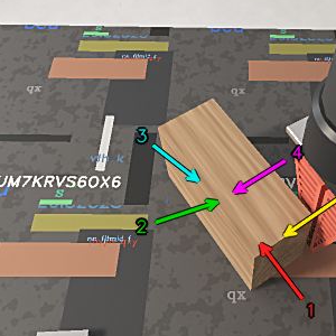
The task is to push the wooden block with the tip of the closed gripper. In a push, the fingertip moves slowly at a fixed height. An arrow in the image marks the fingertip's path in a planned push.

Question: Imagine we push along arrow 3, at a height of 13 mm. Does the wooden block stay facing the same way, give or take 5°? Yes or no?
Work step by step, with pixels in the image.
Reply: The push goes from [154, 146] to [197, 180].
In the image, it goes mostly right.
The center of mass is at [231, 193]. Projected to the push's height, it's at [231, 207].
The push's line passes through the center of mass.
Pushing right, through the center of mass, slides it with almost no turn.
Answer: Yes
